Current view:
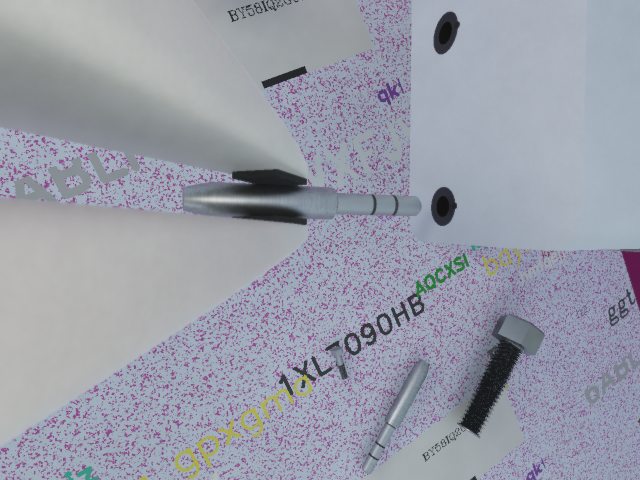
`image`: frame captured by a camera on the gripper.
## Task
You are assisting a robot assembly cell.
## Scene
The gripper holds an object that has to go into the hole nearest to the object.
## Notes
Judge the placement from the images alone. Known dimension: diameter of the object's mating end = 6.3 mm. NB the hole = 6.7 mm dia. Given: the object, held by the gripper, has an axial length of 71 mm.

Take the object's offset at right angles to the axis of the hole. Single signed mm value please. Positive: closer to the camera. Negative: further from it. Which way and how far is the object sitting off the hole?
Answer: -3
